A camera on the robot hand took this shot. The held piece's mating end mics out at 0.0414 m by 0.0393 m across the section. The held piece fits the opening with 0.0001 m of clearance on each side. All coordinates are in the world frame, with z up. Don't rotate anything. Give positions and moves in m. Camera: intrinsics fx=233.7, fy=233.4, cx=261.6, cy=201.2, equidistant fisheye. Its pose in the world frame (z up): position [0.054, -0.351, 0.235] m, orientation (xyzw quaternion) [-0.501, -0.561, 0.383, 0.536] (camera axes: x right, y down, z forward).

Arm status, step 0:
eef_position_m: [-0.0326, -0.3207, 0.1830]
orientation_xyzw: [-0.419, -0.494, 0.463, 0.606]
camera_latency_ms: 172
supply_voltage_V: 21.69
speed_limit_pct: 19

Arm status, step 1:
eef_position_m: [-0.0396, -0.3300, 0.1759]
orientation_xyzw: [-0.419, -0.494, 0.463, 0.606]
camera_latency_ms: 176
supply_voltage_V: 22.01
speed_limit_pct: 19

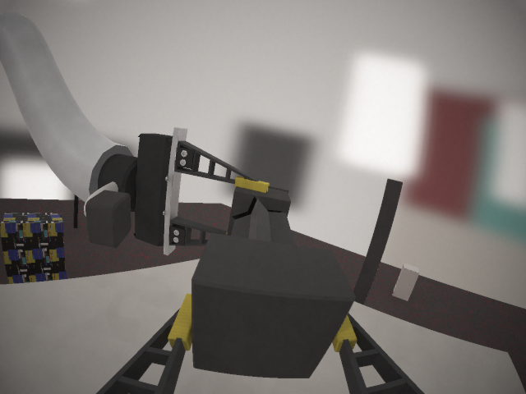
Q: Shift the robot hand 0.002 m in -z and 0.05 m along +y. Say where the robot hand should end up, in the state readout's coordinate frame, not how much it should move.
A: [-0.0396, -0.2800, 0.1739]
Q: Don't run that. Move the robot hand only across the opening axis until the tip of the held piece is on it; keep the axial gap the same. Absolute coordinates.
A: [-0.0399, -0.3332, 0.1752]
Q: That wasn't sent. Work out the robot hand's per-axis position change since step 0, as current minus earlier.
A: [-0.0070, -0.0093, -0.0071]
